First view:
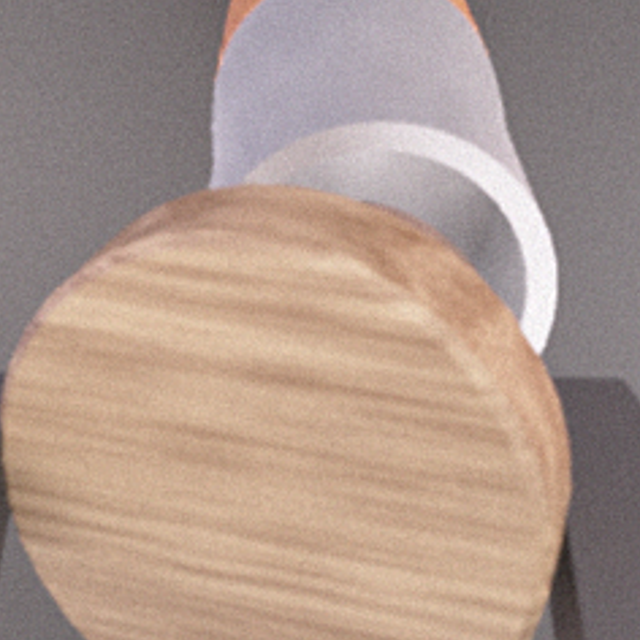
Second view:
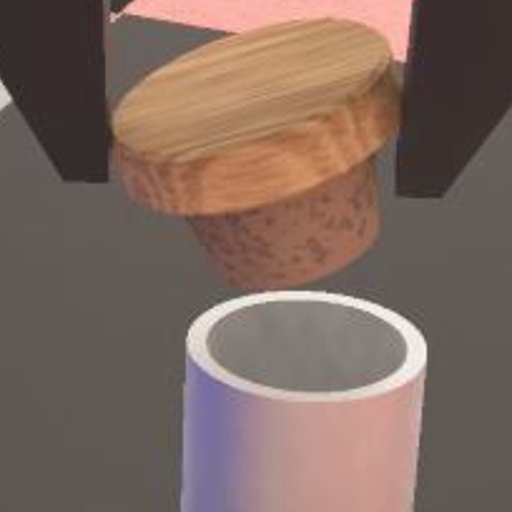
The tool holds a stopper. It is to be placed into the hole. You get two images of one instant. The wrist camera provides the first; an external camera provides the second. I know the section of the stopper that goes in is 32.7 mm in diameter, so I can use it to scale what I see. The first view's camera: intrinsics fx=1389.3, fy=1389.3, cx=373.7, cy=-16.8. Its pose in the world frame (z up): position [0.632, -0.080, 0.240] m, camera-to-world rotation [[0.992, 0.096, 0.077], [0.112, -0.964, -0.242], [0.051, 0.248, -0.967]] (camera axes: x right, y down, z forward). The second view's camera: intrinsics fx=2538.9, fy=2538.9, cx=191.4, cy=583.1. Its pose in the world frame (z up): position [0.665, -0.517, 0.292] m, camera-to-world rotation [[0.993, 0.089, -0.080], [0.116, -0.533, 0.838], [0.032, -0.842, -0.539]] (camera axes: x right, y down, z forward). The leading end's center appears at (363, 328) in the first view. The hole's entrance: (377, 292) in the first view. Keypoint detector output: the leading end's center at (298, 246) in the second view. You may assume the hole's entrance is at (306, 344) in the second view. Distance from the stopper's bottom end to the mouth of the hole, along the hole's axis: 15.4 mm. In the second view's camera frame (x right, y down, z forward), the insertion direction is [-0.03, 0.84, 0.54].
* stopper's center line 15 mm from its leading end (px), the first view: (313, 411)
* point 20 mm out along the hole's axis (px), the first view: (388, 391)
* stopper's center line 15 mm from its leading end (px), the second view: (271, 163)
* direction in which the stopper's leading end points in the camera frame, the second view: [0.30, 0.80, 0.52]
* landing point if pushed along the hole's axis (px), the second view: (293, 332)
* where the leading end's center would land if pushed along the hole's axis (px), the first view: (357, 258)
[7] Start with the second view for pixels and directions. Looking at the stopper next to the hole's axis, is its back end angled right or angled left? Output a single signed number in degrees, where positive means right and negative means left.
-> -19
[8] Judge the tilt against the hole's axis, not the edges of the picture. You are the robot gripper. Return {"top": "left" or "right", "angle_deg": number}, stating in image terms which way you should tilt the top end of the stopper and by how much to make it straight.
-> {"top": "right", "angle_deg": 19}
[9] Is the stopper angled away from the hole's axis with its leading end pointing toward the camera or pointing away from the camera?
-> away
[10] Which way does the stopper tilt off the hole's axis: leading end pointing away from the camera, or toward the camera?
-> away
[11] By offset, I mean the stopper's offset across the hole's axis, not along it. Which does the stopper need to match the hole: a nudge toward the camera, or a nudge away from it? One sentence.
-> It needs a nudge toward the camera.
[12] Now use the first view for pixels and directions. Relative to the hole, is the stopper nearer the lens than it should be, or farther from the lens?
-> Nearer
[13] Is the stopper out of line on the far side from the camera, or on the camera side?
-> On the camera side, 4.3 mm.
